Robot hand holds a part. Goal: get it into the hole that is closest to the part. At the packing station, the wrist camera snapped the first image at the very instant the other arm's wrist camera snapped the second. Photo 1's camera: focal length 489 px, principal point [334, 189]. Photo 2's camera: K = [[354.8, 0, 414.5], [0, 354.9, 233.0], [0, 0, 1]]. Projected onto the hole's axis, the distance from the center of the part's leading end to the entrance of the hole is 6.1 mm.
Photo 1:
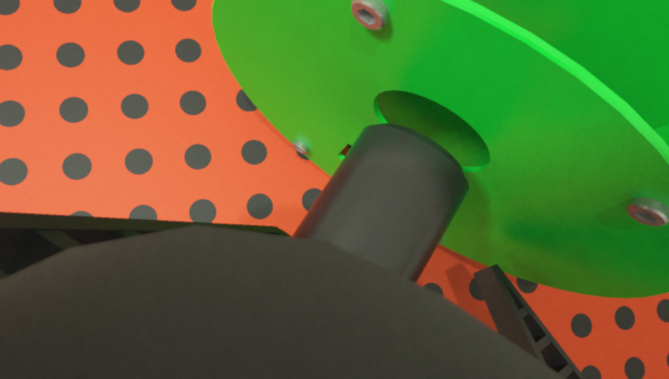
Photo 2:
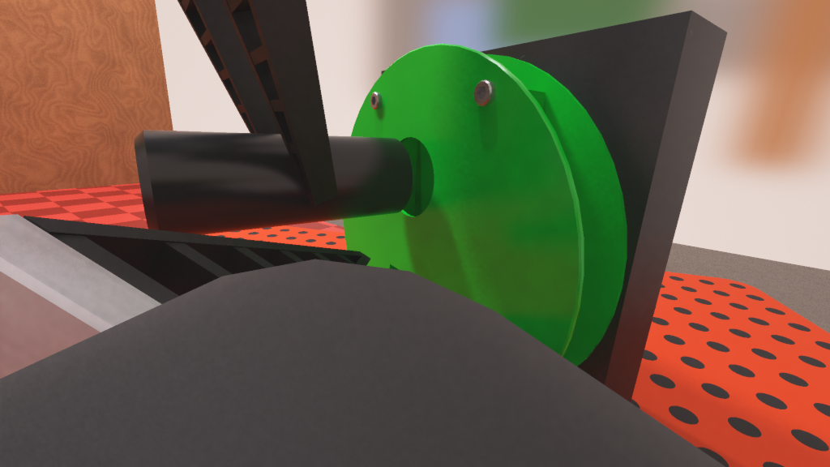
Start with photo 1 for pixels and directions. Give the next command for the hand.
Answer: It's lined up and straight, so push it straight in.
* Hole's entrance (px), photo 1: [429, 133]
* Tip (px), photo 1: [417, 155]
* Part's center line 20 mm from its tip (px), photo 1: [369, 233]
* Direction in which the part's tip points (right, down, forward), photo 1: [0.54, -0.81, 0.23]
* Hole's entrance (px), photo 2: [409, 177]
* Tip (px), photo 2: [395, 176]
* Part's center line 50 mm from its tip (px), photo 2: [240, 182]
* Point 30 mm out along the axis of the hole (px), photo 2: [331, 181]
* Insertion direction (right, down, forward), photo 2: [0.81, -0.13, 0.57]
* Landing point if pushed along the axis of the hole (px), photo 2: [410, 175]
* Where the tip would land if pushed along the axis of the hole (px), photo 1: [431, 133]
